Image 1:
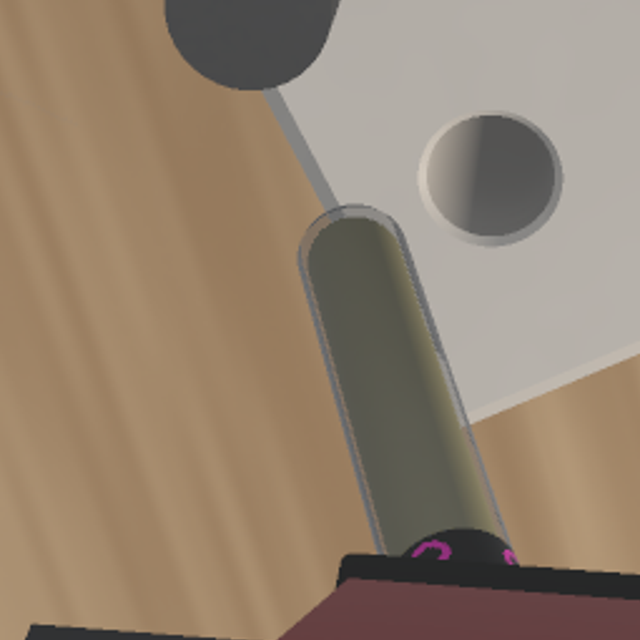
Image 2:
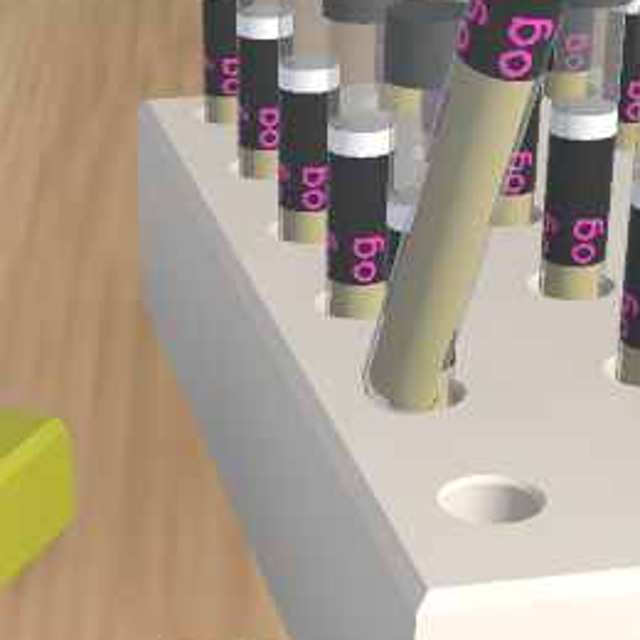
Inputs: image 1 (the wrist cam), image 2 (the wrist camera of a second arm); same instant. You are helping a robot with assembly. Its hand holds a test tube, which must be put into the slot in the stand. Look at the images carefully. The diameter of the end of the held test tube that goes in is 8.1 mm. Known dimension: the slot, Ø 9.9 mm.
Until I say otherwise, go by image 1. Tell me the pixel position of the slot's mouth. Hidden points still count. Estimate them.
(490, 179)

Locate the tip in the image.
(349, 247)

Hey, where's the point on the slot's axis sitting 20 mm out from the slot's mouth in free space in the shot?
(478, 274)

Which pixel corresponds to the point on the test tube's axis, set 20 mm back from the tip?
(398, 404)

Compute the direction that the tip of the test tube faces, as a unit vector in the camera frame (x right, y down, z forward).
[-0.16, -0.57, 0.81]

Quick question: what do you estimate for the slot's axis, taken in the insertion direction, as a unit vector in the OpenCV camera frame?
[0.09, -0.40, 0.91]

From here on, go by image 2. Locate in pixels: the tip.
(398, 391)

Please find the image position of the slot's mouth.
(491, 499)

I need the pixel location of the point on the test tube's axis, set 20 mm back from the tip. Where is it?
(448, 229)

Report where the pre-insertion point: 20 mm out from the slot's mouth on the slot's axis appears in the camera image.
(501, 317)

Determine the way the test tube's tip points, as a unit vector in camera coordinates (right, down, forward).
[-0.16, 0.71, 0.69]

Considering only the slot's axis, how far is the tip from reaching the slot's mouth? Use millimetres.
12 mm

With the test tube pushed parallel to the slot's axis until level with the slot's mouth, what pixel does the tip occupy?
(395, 494)

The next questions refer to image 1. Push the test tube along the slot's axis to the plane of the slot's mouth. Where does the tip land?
(363, 193)

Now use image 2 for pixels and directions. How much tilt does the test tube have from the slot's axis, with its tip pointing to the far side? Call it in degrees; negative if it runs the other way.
14

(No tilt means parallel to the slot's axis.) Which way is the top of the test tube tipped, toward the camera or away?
toward

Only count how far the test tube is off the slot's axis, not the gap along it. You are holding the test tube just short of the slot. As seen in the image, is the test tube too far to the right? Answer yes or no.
No

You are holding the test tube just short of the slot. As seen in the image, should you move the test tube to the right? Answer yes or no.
Yes

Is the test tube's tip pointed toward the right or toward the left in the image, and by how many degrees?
Toward the left, 12°

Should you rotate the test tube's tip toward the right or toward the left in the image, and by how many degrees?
Toward the right, 12°

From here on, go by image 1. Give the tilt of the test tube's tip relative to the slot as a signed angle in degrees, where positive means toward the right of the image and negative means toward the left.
-16°
